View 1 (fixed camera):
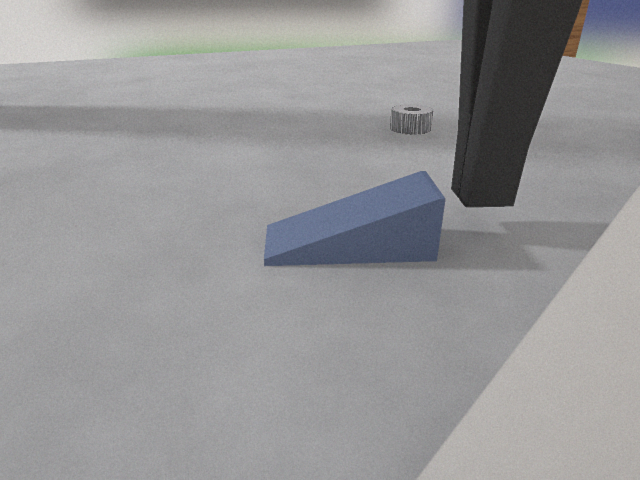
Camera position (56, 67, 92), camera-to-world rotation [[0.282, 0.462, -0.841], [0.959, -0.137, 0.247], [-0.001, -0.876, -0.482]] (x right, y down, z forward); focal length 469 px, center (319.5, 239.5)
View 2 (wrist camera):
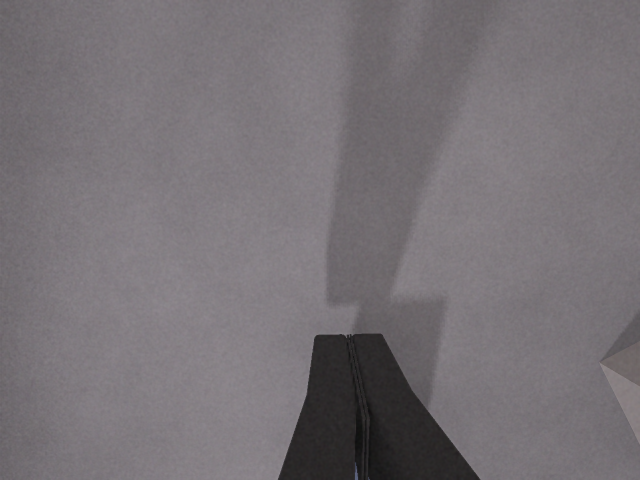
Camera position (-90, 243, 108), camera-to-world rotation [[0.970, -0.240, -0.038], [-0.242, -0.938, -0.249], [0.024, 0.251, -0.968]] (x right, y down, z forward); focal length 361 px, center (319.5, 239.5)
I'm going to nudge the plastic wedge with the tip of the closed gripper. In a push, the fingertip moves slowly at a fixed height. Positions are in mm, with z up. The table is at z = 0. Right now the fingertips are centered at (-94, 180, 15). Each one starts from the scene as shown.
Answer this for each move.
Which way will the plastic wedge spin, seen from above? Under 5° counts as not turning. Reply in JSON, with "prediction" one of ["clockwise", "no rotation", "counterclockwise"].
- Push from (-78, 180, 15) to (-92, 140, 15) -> {"prediction": "no rotation"}
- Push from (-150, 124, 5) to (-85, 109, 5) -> {"prediction": "counterclockwise"}
